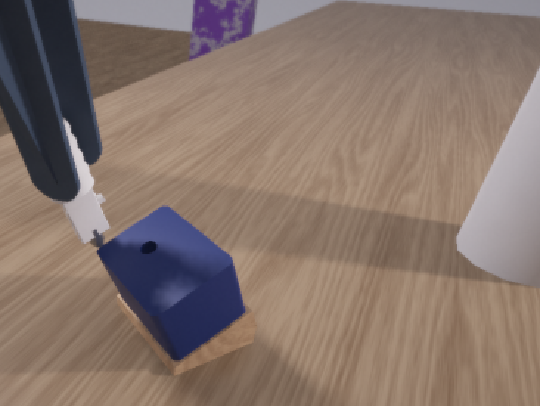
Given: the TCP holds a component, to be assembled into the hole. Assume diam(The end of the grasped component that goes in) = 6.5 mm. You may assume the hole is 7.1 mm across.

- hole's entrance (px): (148, 247)
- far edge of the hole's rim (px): (145, 242)
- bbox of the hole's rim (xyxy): [139, 240, 157, 254]
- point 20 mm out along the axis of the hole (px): (131, 209)
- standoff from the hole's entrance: 0.3 mm
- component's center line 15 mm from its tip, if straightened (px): (85, 217)
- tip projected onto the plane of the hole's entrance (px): (99, 244)
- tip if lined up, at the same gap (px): (148, 246)

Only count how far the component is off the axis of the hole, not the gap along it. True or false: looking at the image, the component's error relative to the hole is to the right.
False

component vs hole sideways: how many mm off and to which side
16.8 mm, left

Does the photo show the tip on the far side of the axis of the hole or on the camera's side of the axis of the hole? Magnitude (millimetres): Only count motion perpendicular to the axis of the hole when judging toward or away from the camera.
14.4 mm to the far side

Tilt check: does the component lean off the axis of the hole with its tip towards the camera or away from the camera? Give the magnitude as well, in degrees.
4° towards

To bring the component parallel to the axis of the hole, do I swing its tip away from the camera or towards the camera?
away
